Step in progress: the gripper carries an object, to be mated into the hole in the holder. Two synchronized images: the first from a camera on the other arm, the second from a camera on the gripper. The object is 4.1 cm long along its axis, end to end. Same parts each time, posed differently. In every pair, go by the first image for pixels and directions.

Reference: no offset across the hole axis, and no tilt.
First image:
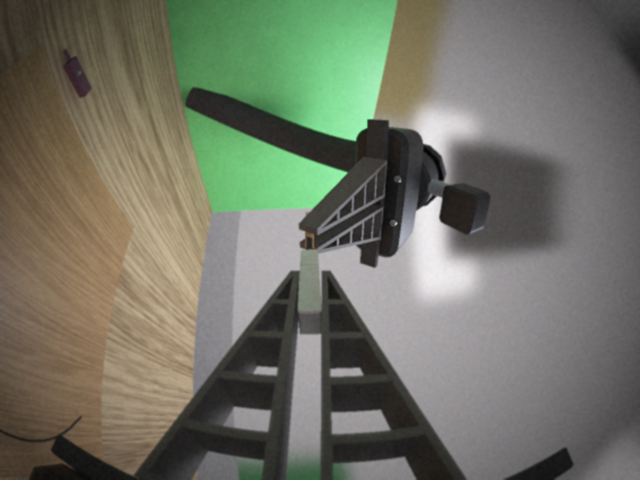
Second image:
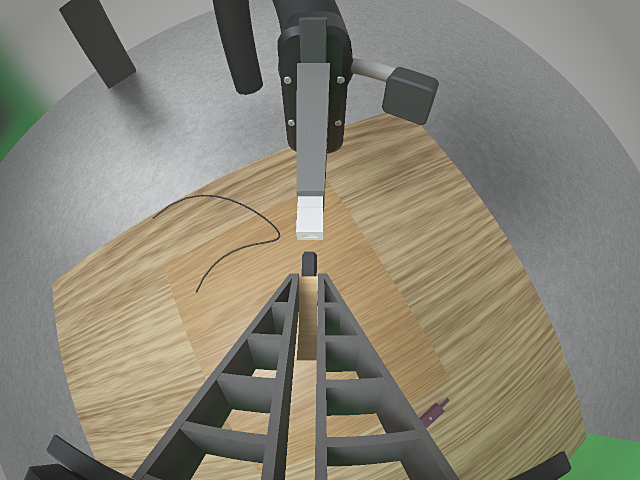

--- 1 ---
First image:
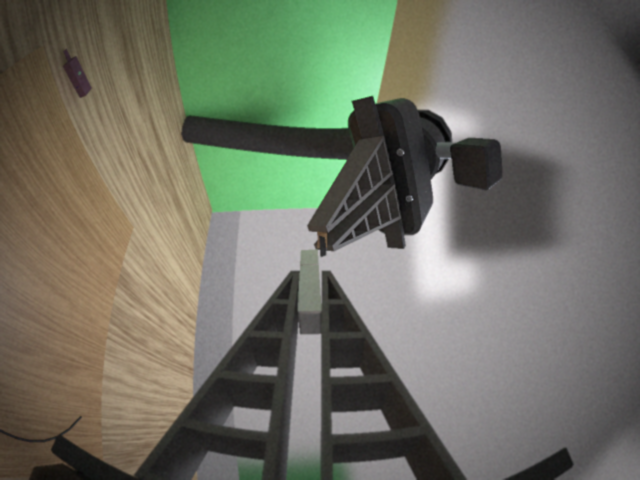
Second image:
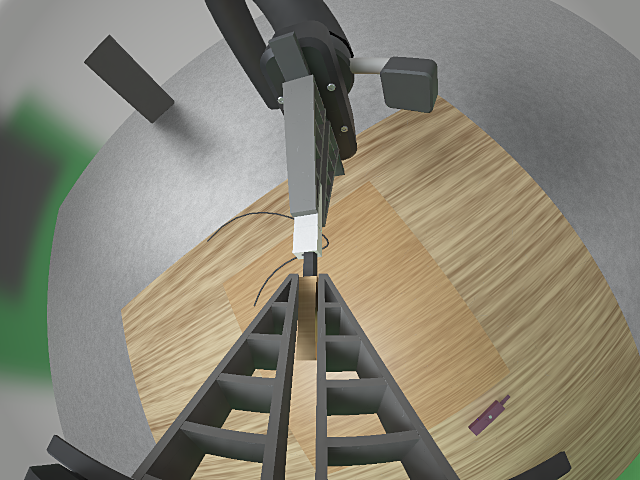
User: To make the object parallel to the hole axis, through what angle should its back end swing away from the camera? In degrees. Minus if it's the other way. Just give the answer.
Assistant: 0
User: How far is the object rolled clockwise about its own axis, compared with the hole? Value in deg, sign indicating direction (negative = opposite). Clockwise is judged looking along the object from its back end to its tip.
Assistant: 1
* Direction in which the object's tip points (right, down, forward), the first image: [0.04, 0.46, -0.89]
